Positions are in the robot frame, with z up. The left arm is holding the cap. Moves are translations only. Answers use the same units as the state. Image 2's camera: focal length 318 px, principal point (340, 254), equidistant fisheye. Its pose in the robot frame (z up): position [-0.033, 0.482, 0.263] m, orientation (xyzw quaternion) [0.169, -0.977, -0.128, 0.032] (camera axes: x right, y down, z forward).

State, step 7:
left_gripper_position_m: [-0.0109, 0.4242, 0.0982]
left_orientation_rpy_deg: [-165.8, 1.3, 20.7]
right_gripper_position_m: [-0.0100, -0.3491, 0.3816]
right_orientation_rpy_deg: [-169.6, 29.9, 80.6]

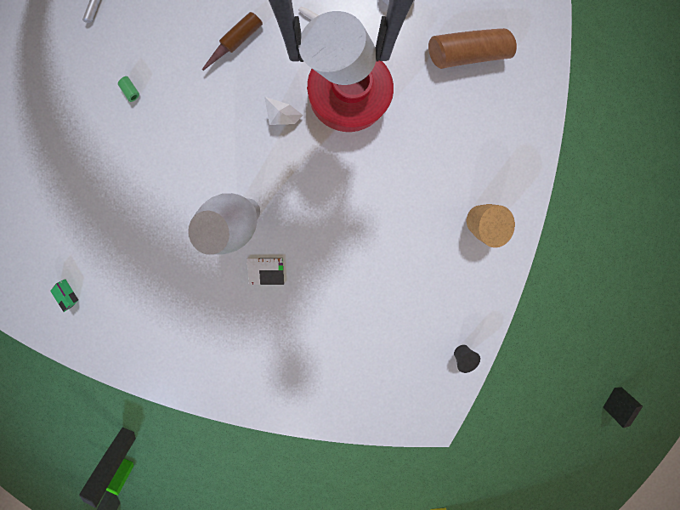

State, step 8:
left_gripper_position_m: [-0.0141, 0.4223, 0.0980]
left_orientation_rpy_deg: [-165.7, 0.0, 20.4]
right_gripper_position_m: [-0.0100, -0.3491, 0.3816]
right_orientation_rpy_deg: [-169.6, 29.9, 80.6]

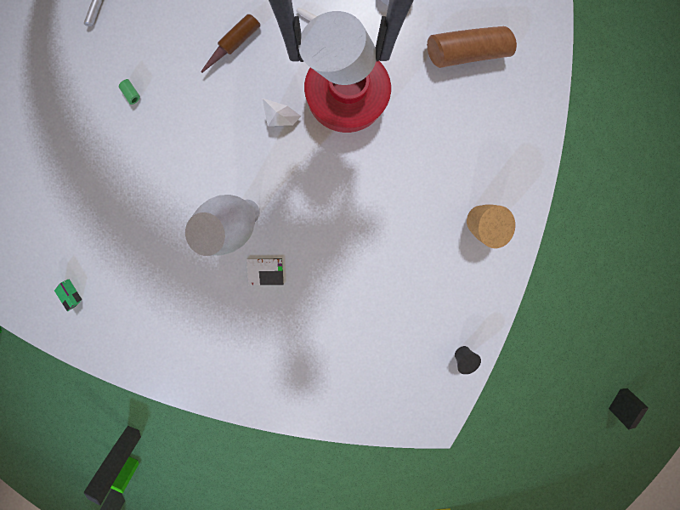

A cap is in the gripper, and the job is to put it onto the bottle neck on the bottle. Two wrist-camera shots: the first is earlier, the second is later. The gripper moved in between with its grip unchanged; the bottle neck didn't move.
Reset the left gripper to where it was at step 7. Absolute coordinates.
[-0.0109, 0.4242, 0.0982]

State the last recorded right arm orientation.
[-169.6, 29.9, 80.6]

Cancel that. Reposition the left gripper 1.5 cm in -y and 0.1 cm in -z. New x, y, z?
[-0.0141, 0.4073, 0.0970]
